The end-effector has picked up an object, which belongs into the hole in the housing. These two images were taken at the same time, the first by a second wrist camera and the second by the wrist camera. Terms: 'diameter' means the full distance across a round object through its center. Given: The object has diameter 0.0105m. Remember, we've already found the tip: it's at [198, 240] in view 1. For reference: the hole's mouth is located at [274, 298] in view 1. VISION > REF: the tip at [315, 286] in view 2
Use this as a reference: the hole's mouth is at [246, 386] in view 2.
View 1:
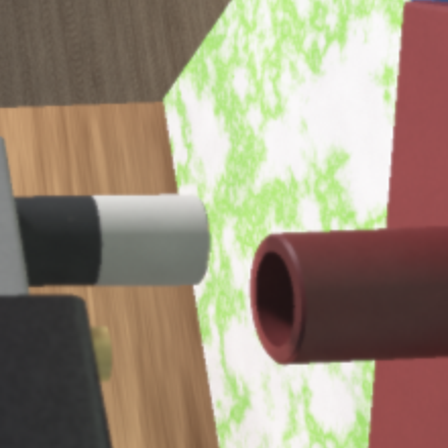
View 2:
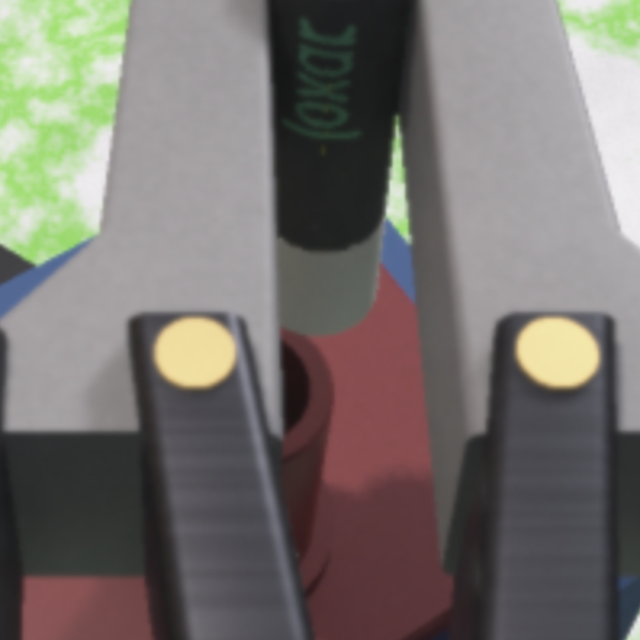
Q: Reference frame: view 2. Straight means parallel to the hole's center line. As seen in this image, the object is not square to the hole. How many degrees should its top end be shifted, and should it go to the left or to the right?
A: 1.6 degrees, to the right
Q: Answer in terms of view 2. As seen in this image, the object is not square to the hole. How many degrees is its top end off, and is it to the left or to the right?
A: 1.6 degrees, to the left
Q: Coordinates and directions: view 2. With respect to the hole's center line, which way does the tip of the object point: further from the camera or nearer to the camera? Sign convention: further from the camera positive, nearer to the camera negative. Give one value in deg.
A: -3.5
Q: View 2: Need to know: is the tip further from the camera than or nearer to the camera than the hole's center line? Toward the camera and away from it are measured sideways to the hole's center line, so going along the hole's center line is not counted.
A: further
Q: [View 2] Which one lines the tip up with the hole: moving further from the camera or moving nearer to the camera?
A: nearer
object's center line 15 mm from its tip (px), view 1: [68, 241]
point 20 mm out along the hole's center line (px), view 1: [104, 306]
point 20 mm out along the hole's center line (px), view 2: [257, 265]
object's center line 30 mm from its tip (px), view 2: [333, 54]
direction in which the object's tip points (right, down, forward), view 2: [0.00, 0.69, 0.72]
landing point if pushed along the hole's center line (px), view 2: [308, 338]
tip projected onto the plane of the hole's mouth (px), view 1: [274, 236]
